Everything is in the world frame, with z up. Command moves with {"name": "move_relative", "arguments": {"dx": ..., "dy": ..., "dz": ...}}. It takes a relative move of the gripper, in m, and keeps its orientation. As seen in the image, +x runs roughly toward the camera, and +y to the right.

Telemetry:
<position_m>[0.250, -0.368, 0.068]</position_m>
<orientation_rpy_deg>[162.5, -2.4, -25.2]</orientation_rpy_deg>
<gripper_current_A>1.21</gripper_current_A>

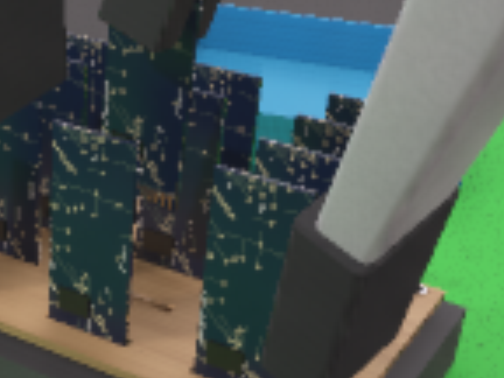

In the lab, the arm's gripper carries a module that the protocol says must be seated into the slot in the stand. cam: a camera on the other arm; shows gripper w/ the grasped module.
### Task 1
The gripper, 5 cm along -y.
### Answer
{"name": "move_relative", "arguments": {"dx": 0.000, "dy": -0.050, "dz": 0.000}}
